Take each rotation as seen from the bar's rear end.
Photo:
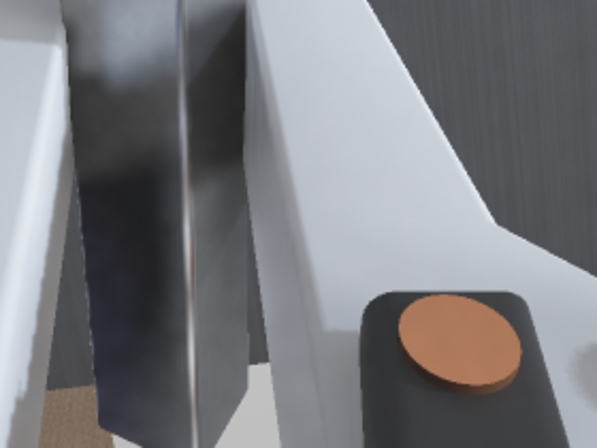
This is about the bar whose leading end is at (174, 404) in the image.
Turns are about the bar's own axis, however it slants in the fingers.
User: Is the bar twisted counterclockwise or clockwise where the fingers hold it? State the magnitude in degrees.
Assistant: clockwise, 29°

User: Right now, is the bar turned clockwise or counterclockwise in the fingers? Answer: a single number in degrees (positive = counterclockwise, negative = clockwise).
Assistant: -29
